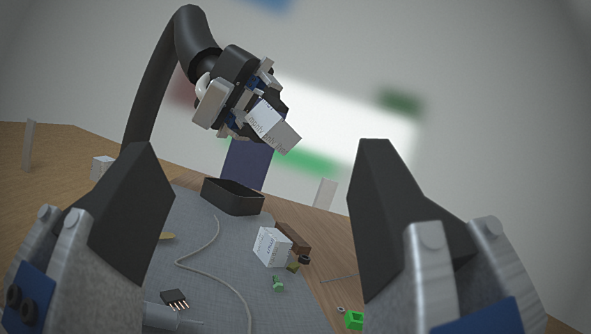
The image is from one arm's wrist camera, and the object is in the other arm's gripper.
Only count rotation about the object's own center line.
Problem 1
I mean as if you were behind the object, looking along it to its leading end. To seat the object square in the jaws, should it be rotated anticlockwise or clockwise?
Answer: clockwise

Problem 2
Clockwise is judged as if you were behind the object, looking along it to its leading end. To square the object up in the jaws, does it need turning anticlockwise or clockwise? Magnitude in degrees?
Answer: clockwise, 16°

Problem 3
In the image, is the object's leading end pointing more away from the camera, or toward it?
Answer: toward

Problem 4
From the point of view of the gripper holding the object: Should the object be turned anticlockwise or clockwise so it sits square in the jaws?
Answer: clockwise

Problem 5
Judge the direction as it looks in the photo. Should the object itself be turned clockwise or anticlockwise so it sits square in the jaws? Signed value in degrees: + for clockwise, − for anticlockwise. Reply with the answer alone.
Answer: -16
